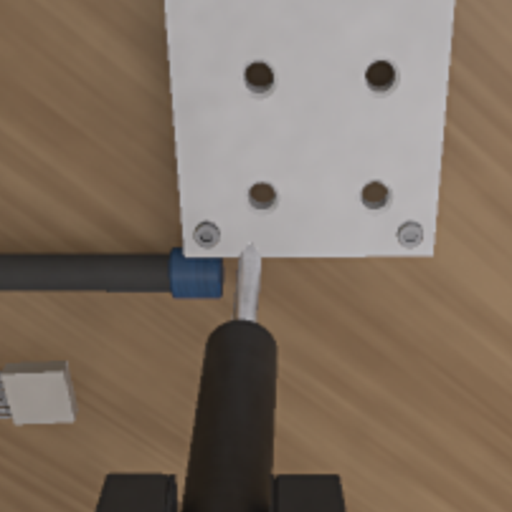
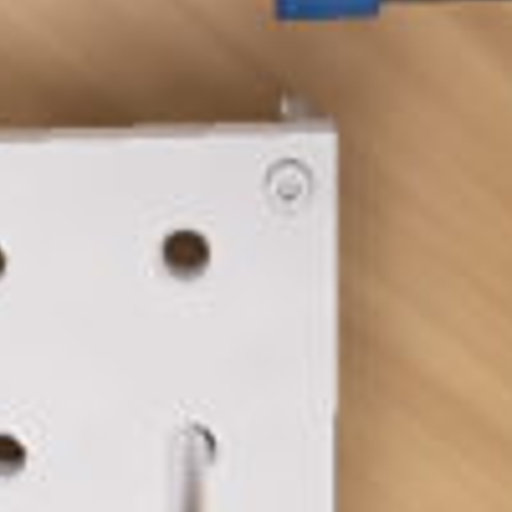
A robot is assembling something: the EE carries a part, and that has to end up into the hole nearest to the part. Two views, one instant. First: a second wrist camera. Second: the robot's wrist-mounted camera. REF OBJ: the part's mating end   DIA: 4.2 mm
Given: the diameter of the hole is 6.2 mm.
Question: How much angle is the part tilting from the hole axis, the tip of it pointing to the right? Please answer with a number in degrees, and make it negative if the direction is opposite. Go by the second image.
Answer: 1

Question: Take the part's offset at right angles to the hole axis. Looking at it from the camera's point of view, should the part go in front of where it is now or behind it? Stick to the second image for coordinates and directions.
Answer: front
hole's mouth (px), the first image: (261, 197)
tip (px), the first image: (251, 244)
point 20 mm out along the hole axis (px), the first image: (256, 235)
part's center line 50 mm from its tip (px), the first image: (238, 383)
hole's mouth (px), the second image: (185, 257)
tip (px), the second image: (188, 422)
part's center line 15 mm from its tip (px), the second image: (186, 484)
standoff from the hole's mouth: 35.7 mm
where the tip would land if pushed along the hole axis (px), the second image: (187, 299)
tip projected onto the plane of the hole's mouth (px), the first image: (261, 174)

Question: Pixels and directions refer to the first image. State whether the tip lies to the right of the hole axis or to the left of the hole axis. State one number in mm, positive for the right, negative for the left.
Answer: -0.7
